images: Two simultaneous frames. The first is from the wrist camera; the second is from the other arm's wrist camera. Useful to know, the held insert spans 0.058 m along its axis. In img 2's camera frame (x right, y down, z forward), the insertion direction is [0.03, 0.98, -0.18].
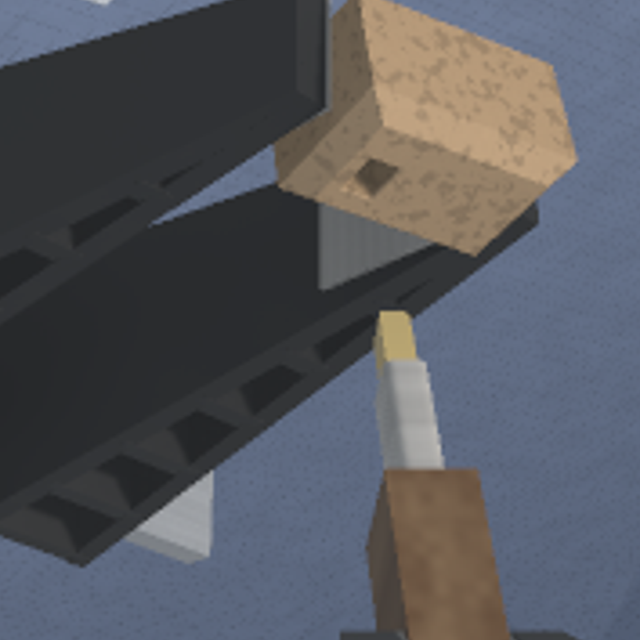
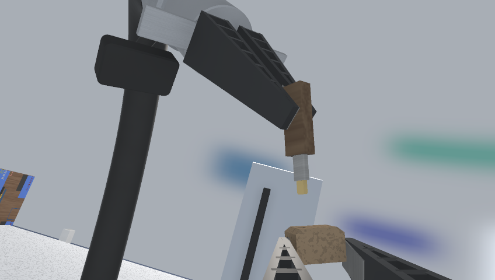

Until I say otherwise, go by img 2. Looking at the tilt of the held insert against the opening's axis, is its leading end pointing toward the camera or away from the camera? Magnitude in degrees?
0°
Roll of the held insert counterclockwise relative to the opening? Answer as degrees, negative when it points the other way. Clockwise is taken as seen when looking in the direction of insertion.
27
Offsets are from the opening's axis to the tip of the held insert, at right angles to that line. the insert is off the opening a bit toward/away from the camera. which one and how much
toward, 1.2 mm
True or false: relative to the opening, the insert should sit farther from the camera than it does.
True
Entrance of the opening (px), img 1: (370, 179)
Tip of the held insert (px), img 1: (390, 323)
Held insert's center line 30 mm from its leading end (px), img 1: (437, 615)
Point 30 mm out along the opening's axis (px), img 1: (412, 435)
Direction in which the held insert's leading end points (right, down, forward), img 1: [0.00, -0.70, 0.71]
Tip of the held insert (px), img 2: (302, 194)
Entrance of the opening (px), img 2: (301, 227)
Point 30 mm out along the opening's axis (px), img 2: (297, 167)
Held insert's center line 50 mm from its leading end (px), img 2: (296, 99)
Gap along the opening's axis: 16.3 mm
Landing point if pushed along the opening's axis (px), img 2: (304, 227)
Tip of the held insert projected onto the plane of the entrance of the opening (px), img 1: (369, 191)
